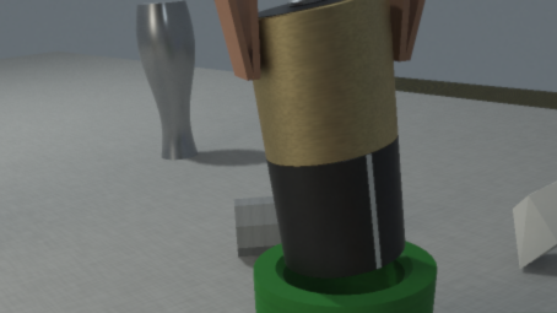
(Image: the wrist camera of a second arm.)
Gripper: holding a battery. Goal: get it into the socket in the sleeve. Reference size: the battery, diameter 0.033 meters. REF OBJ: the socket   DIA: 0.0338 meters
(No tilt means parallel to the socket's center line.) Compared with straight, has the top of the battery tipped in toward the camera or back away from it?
It has tipped 2 degrees in toward the camera.

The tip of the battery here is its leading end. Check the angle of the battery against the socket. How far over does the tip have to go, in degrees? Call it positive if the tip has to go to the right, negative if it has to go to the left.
-7°

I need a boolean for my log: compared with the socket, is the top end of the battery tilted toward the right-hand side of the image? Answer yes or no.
no
